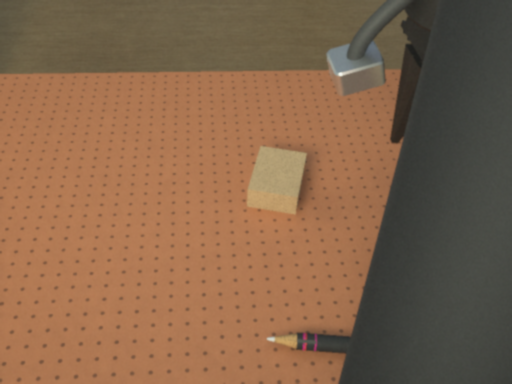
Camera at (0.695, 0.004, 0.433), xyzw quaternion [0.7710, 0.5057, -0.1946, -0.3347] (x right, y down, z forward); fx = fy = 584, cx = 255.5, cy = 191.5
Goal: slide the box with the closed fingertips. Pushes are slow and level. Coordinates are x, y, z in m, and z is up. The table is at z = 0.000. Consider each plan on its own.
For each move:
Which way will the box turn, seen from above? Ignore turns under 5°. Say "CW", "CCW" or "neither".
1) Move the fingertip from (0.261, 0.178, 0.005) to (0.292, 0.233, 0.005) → CW
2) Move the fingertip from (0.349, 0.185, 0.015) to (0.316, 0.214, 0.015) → neither
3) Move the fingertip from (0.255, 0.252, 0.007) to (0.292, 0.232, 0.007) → neither
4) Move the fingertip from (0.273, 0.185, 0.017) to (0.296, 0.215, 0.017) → neither
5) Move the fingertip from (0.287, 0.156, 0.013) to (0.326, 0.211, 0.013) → CCW
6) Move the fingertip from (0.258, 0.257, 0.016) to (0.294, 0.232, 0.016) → neither
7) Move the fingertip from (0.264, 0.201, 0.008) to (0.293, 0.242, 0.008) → CW
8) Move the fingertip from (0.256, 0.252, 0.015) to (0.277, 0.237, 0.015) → neither
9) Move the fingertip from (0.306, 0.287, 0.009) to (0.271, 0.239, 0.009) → CCW
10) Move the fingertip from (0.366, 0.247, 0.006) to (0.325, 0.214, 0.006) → CW
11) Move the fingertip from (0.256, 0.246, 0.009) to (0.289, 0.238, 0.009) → CW
